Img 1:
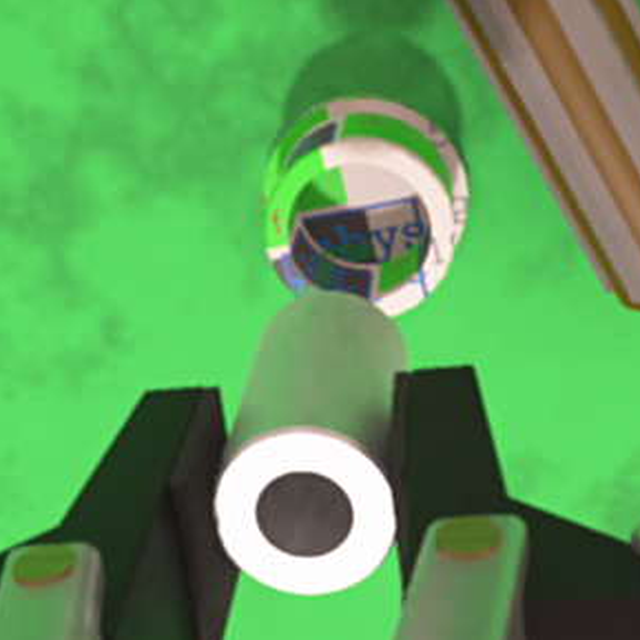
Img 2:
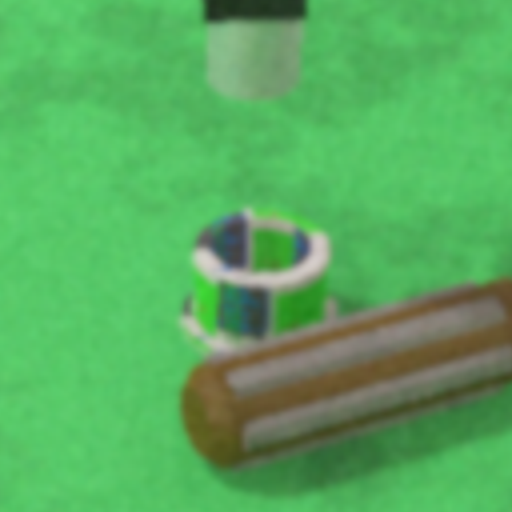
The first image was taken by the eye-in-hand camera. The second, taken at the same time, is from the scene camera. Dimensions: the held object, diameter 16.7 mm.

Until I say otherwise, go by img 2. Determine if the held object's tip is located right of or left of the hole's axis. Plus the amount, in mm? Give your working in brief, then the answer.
Tip at [253, 77], hole at [261, 245]
Gap along the axis ≈ 35.9 mm
Pushed straight in, it lands at [248, 242]
Its miss has a component of 13.5 px left
Scale that way ≈ 5.25 px/mm
Offset = 13.5 / 5.25 = 2.6 mm
Final answer: left, 2.6 mm
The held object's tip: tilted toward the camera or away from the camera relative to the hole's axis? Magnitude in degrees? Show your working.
Tip at [253, 77]
10 mm back along its center line: [254, 28]
If it were straight, that would be at [254, 28]
The difference has a component of 0.0 px toward the camera
At about 2.72 px/mm, that's 0.0 / 2.72 = 0.0 mm
Its rear end leans asin(0.0 / 10) = 0° that way
Final answer: 0°
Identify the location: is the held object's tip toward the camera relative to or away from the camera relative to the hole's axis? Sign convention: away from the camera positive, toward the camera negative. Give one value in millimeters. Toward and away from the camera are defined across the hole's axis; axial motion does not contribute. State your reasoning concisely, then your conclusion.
Img 2: tip at [253, 77], hole at [261, 245]
Img 1: tip at [332, 361], hole at [358, 233]
Let g be the gap along the axis, d the offset away from img 2's camera, and s the offset to the right in img 2
s ≈ -2.6 mm
In img 2 it looks 30.5 mm out along the axis: 0.83 g + 0.55 d = 30.5
In img 1 it looks -0.4 mm across the axis (right is positive): -0.98 d - 0.19 s = -0.4
Solving: g = 36.1 mm, d = 0.9 mm
Final answer: 0.9
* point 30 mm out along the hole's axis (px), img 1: [343, 319]
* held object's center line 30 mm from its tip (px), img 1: [306, 503]
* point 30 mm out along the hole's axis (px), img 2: [266, 108]
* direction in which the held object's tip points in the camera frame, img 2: [0.03, 0.77, 0.63]
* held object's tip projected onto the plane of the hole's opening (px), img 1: [352, 251]
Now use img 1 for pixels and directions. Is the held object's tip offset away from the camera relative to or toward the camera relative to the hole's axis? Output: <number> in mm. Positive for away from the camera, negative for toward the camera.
2.7
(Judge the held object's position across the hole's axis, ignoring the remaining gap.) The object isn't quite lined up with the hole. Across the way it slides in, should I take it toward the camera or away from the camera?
toward
